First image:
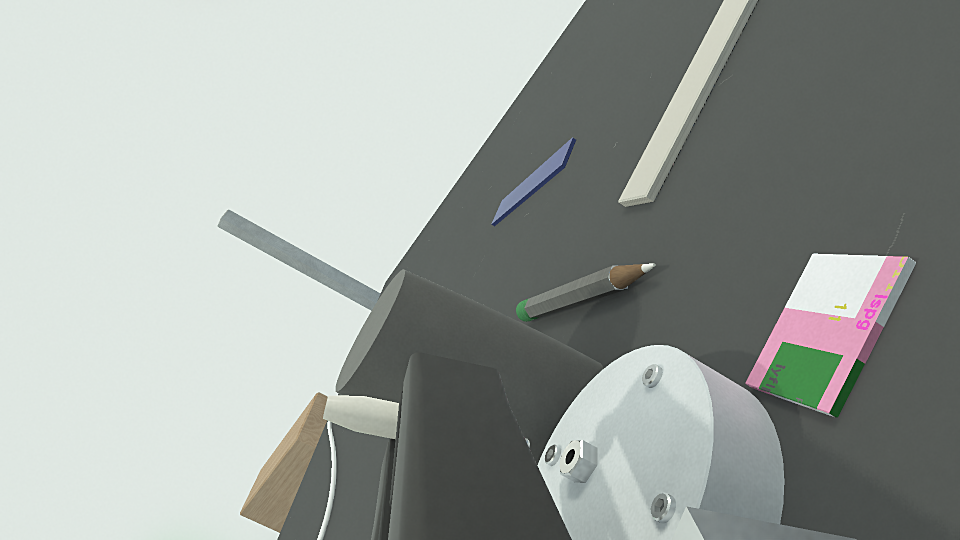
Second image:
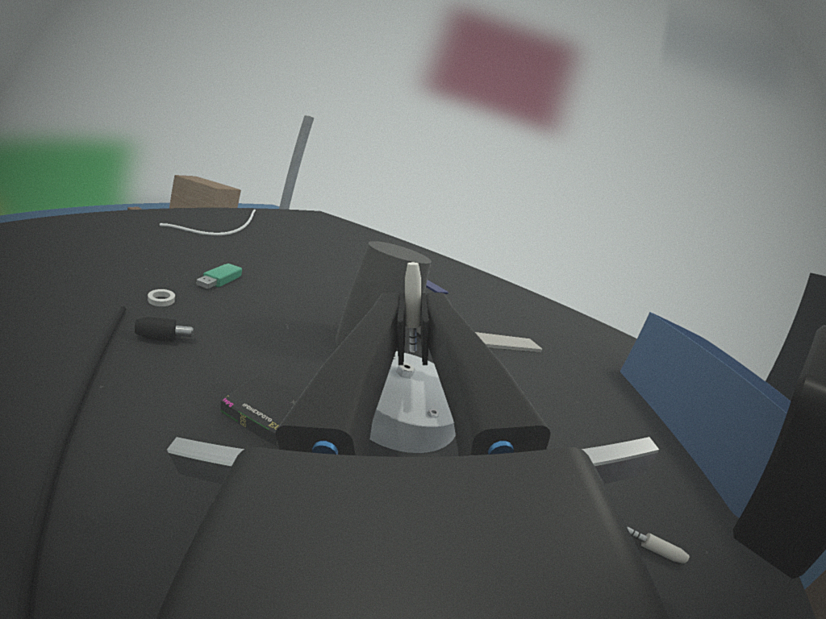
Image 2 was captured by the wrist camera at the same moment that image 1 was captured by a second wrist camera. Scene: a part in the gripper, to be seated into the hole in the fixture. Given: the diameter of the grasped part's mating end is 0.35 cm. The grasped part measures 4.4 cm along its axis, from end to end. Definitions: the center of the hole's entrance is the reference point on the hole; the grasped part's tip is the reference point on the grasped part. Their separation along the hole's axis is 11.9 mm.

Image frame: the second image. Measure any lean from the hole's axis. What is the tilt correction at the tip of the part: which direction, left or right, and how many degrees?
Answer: Left, 17°
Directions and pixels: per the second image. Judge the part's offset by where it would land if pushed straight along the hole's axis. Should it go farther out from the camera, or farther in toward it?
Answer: Farther out from the camera, 4.6 mm.
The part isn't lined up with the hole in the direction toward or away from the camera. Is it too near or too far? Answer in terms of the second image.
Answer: Too near
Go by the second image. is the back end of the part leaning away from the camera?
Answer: no
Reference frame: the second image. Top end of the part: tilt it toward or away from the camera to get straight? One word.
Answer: away
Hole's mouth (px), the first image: (570, 456)
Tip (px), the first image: (528, 447)
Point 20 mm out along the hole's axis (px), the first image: (496, 417)
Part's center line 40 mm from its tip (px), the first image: (344, 410)
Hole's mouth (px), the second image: (407, 366)
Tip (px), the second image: (413, 351)
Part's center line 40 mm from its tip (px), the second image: (413, 272)
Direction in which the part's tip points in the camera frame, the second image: [0.00, 0.94, 0.35]
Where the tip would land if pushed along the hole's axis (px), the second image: (406, 370)
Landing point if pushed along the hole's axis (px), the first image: (572, 470)
